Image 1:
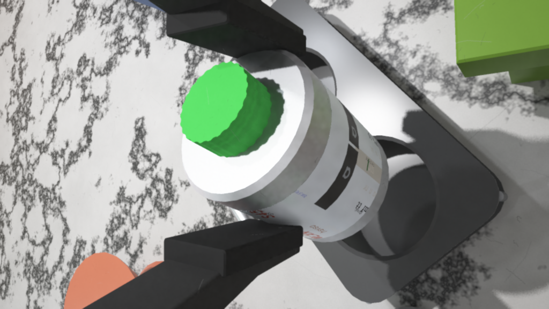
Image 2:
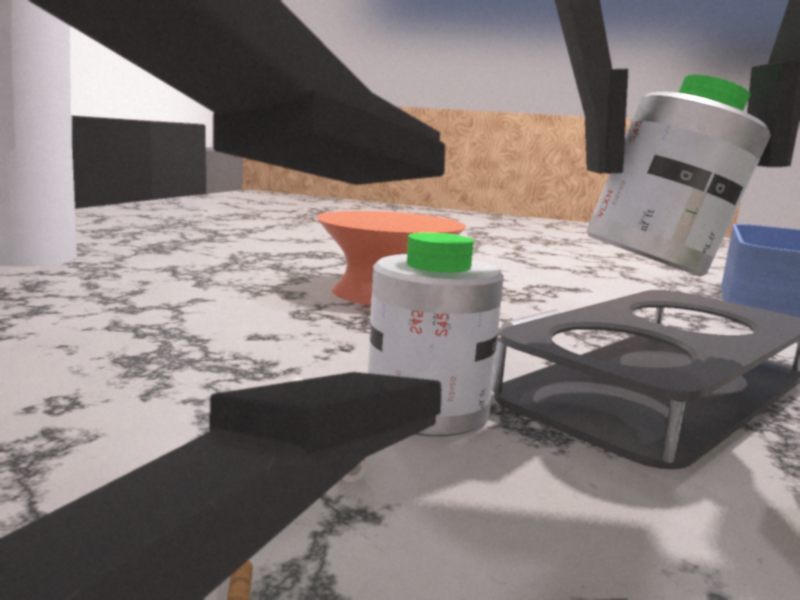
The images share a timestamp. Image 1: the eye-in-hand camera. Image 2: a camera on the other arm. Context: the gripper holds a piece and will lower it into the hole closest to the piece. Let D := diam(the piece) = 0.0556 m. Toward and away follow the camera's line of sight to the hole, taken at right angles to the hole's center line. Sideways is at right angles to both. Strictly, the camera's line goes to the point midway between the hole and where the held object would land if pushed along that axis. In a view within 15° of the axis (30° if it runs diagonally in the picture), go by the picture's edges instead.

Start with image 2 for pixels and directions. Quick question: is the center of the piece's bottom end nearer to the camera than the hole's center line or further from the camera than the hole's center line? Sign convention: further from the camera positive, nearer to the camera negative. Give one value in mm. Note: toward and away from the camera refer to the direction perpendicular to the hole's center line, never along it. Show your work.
Image 2: leading end at x=642, y=256, hole at x=620, y=342
Image 1: leading end at x=331, y=182, hole at x=373, y=196
Let g be the gap along the axis, d the offset away from image 2's camera, and s the offset to the right in image 2
s ≈ 3.6 mm
In image 2 it looks 40.6 mm out along the axis: 0.96 g + 0.27 d = 40.6
In image 1 it looks 19.0 mm out along the axis: 0.35 g + 0.86 d - 0.36 s = 19.0
Solving: g = 40.3 mm, d = 7.2 mm
Final answer: +7.2
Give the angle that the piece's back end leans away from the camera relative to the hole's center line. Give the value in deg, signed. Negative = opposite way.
+8
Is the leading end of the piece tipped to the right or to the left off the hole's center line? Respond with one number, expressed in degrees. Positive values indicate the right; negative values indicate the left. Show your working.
Leading end at x=642, y=256
50 mm back along its center line: x=688, y=150
If it were straight, that would be at x=660, y=144
The difference has a component of 29.0 px to the right
At about 2.44 px/mm, that's 29.0 / 2.44 = 11.9 mm
Its back end leans asin(11.9 / 50) = 14° that way, so its leading end points to the left
Final answer: -14
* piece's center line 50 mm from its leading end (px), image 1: x=267, y=138
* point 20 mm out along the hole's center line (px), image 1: x=359, y=196
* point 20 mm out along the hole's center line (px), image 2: x=627, y=300
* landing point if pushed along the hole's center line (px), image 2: x=629, y=339
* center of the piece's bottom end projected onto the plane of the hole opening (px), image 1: x=364, y=185
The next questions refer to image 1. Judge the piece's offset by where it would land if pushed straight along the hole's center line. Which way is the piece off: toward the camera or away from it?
Away from the camera, 5.6 mm.
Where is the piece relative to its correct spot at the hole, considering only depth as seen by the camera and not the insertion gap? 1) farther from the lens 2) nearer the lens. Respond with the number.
1
